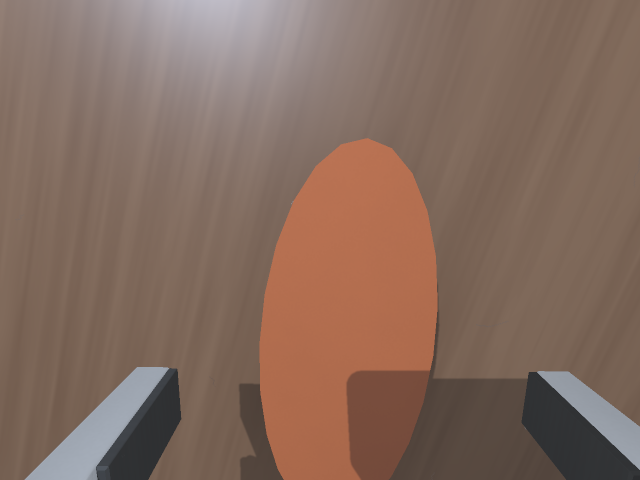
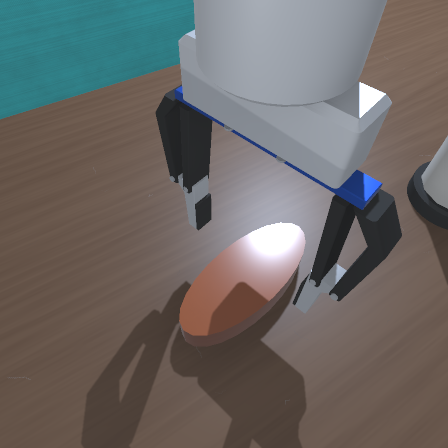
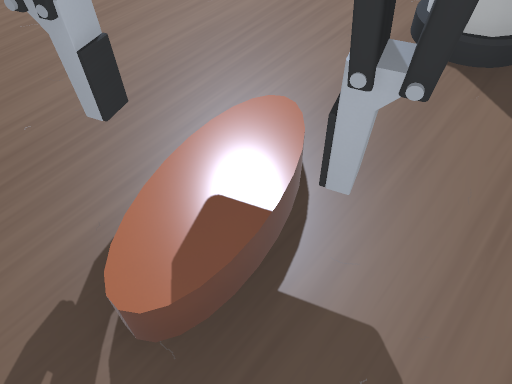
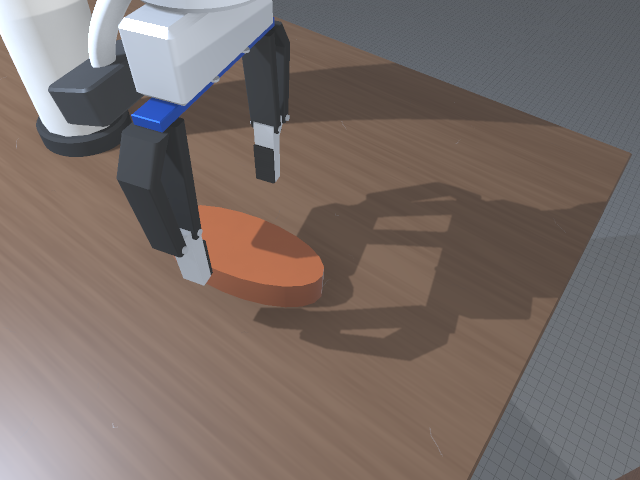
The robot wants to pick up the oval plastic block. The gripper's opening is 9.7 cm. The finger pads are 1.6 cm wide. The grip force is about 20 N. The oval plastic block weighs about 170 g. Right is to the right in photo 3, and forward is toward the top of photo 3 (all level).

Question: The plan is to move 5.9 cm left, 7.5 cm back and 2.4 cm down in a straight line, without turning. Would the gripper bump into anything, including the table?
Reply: No
